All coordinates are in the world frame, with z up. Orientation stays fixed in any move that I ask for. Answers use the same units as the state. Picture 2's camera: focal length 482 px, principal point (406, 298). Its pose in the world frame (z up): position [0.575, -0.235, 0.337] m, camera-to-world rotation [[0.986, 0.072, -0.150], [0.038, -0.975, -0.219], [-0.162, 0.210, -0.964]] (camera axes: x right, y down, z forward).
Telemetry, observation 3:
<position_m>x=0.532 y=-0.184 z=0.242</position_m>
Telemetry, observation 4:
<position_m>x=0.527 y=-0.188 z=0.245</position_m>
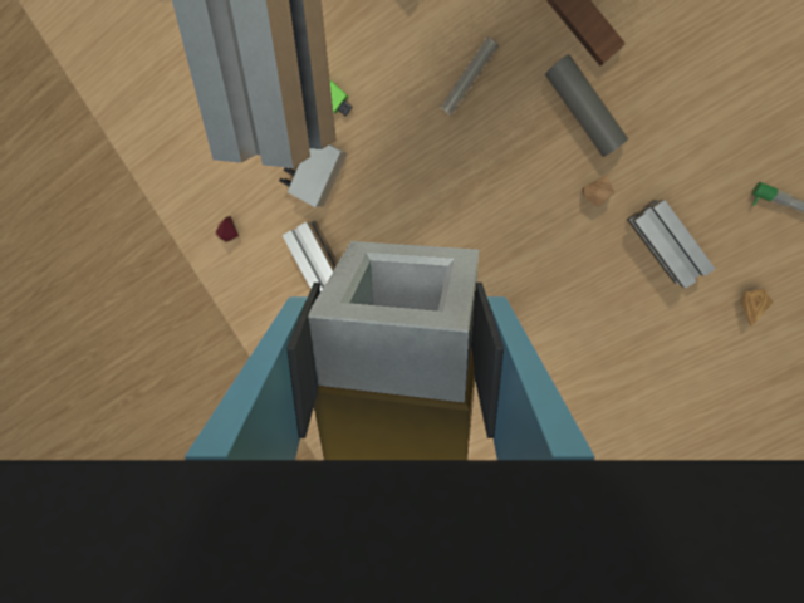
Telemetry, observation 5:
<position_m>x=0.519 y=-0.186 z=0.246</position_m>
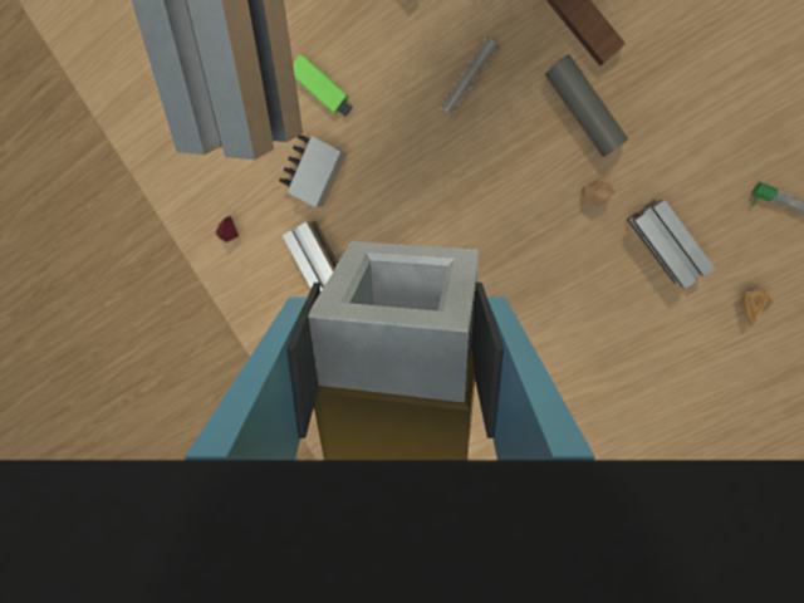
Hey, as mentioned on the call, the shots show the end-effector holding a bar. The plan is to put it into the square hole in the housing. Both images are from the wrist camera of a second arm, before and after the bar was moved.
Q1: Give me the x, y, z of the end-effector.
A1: x=0.519 y=-0.186 z=0.246
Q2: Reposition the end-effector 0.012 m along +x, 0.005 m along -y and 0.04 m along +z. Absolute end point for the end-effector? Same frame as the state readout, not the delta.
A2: x=0.531 y=-0.191 z=0.286
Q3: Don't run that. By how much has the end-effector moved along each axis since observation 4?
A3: x=-0.008 y=0.002 z=0.001
